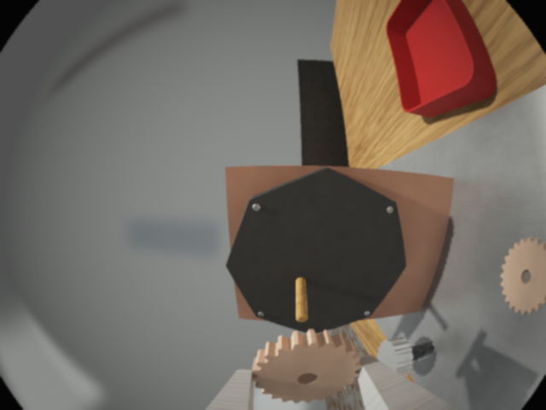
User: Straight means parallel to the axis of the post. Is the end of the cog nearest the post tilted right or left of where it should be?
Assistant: left
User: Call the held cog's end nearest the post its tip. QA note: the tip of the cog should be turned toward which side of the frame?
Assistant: Right
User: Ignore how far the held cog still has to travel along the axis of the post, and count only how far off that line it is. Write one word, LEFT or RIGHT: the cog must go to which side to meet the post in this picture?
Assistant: LEFT
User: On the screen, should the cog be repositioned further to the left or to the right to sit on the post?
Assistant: It should be repositioned further to the left.
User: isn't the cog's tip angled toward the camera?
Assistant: no
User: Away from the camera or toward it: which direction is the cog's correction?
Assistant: Away from the camera.
